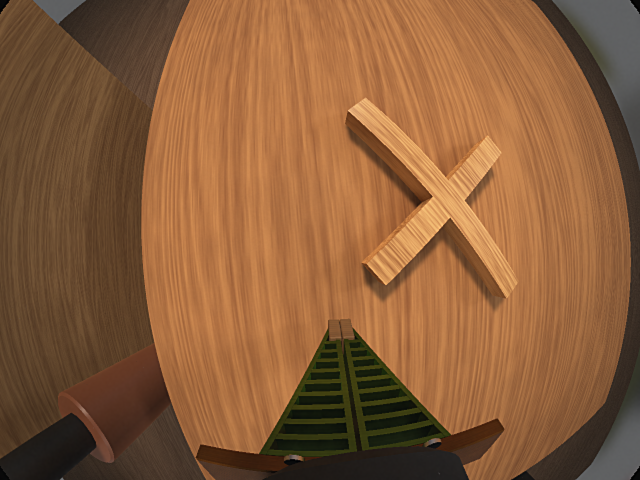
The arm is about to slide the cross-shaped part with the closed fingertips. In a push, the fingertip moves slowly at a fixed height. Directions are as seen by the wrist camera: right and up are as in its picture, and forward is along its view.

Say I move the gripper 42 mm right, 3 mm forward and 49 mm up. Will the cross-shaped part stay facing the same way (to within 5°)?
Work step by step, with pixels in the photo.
The push goes from (338, 334) to (416, 240).
In the photo, it goes mostly up.
The center of mass is at (442, 201).
The push's line passes through the center of mass.
Pushing up, through the center of mass, slides it with almost no turn.
Answer: Yes
